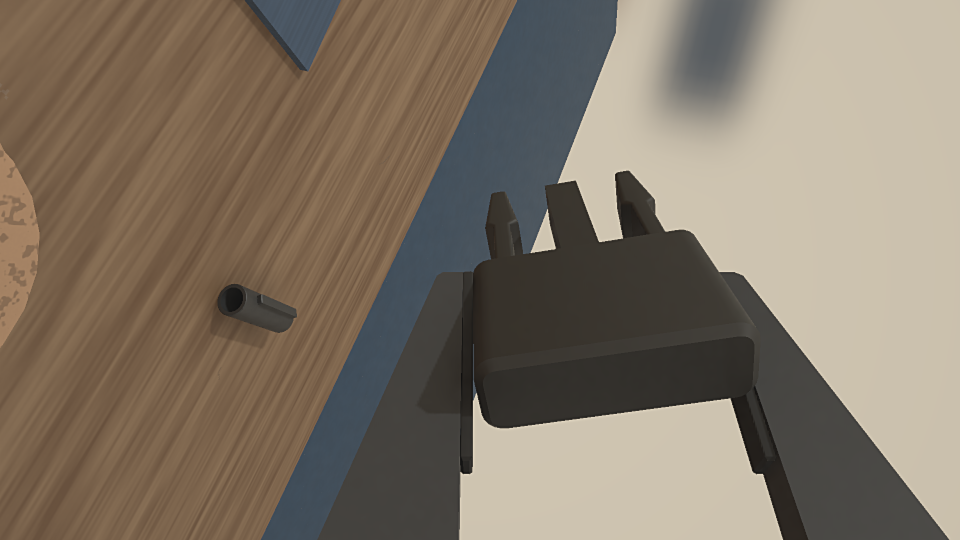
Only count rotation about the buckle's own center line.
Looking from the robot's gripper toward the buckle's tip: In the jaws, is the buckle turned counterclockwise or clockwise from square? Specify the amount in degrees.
counterclockwise, 10°
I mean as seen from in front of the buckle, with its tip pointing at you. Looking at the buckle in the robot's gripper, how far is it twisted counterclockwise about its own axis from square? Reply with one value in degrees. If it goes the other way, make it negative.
-10
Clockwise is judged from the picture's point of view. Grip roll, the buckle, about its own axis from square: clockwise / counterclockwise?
counterclockwise
